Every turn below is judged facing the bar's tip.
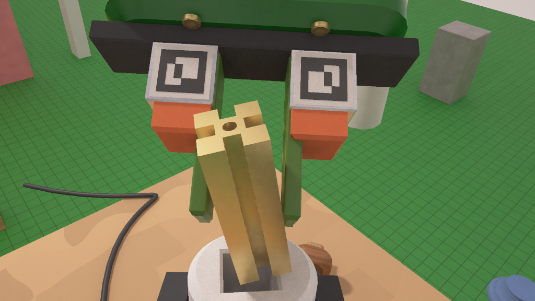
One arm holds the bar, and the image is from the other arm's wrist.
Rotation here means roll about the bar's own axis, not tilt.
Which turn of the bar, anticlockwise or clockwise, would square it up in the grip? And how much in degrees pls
anticlockwise, 13°

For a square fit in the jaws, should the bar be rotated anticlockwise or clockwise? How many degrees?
anticlockwise, 13°
